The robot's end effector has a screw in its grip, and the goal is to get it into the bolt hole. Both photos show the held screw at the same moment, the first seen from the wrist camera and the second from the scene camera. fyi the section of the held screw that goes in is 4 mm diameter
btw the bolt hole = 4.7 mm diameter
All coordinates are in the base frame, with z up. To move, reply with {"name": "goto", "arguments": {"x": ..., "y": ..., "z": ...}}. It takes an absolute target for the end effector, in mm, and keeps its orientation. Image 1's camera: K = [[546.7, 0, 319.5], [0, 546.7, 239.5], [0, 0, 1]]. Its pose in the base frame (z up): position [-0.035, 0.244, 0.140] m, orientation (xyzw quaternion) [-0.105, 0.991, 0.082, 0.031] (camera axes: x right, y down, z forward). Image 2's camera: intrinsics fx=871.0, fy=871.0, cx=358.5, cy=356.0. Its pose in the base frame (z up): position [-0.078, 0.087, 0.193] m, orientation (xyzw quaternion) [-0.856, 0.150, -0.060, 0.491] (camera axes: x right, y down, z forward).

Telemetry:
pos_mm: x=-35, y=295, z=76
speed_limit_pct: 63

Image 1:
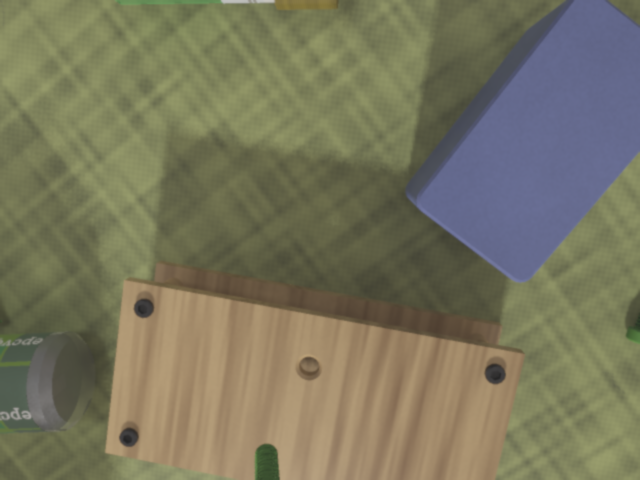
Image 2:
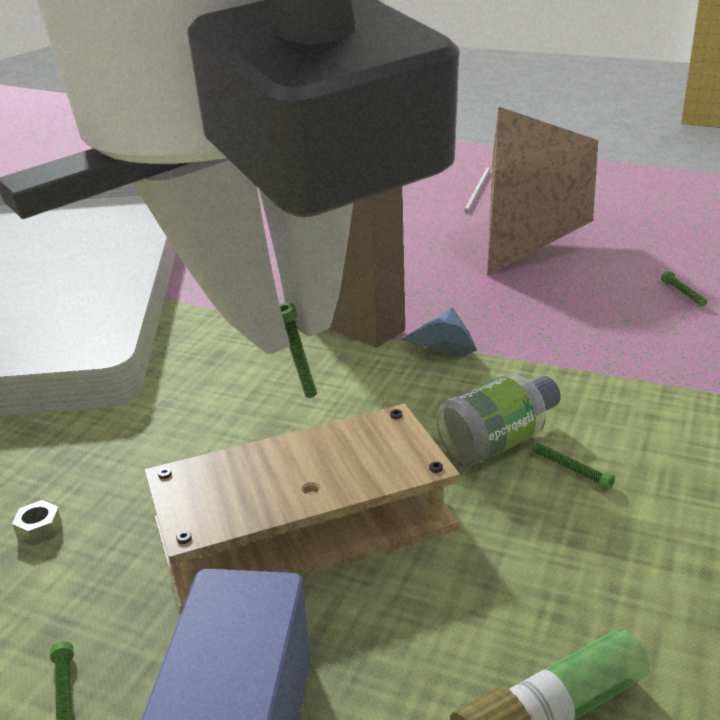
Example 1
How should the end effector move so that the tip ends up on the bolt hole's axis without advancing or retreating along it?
{"name": "goto", "arguments": {"x": -39, "y": 291, "z": 76}}
